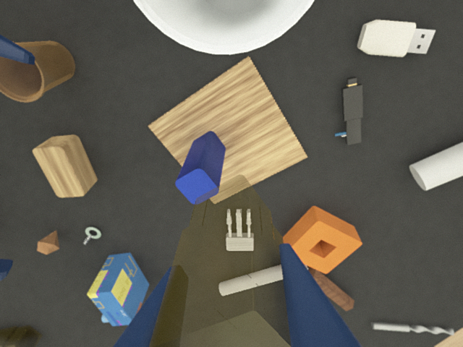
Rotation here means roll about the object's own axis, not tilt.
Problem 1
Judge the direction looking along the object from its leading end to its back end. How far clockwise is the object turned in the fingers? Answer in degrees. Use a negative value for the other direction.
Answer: 15
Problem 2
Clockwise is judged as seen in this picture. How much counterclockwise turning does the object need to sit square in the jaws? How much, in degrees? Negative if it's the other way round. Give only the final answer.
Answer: -15
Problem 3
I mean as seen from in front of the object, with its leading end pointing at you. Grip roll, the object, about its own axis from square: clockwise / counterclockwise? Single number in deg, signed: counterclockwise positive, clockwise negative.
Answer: -15
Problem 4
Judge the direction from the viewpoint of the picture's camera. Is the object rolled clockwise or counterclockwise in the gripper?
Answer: Counterclockwise
